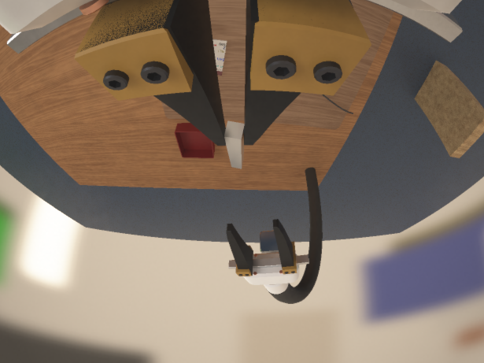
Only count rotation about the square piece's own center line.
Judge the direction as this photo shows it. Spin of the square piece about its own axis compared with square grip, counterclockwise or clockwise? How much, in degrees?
11° clockwise
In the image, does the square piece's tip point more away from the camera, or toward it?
Away
